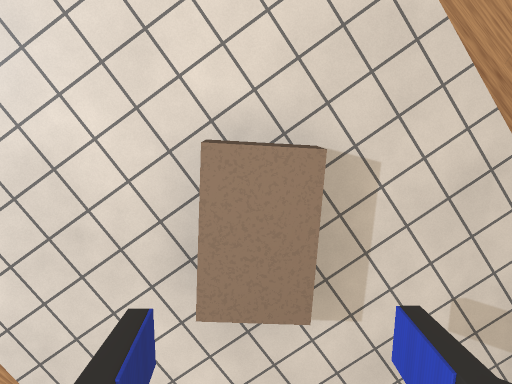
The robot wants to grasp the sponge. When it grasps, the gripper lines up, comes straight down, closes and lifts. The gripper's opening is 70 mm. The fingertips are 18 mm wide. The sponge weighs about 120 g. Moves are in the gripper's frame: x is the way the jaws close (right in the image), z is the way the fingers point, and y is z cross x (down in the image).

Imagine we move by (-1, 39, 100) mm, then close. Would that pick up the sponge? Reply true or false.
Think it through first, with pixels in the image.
Open fingertips: (195, 298) and (316, 297)
Their height above the table: 6 mm
Way in: clear.
The fingers overlap it by 20 mm from their tips.
Width at the pads: 60 mm
Once gripped, the pads press on it head-on.
Weight: about 120 g
Center of mass: (257, 231), 43 mm horizontally from the middle of where it's gripped
The pads can hold that.
Answer: true

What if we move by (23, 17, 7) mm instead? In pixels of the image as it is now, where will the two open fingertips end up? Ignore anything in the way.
(234, 372) and (449, 368)

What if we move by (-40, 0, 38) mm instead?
(73, 281) and (254, 279)

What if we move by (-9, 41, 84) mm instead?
(176, 315) and (307, 314)

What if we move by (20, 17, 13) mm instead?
(227, 360) and (433, 357)

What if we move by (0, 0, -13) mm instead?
(143, 364) and (412, 360)

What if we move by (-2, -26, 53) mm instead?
(175, 206) and (342, 206)

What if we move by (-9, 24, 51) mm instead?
(163, 317) and (322, 316)
